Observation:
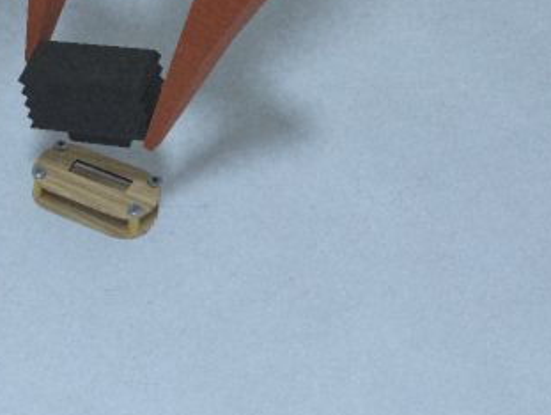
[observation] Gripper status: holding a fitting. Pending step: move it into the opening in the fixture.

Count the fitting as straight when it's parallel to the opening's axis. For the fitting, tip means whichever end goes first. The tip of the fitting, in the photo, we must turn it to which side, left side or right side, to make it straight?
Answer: left
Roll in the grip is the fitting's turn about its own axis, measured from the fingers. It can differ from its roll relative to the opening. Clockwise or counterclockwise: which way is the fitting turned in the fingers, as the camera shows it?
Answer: counterclockwise
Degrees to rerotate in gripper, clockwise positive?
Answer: +21°
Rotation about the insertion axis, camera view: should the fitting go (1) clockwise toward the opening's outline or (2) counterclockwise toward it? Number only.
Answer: 1
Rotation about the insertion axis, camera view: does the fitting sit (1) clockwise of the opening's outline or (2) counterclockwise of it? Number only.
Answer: 2
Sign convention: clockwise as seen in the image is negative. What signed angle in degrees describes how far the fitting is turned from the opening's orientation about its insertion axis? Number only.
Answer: 8
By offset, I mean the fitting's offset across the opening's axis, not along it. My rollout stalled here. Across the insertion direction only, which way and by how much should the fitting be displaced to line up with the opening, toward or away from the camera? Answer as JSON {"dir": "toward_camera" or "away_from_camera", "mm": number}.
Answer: {"dir": "away_from_camera", "mm": 8.0}
